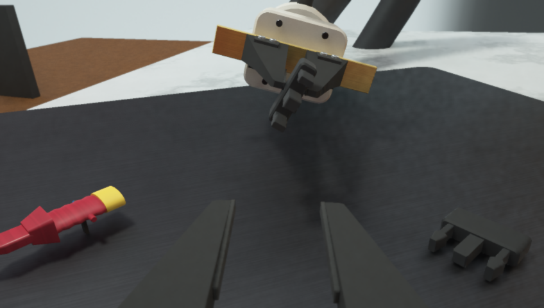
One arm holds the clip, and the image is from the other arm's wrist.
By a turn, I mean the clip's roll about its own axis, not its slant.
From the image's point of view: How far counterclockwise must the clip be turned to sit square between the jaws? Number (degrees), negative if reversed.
16
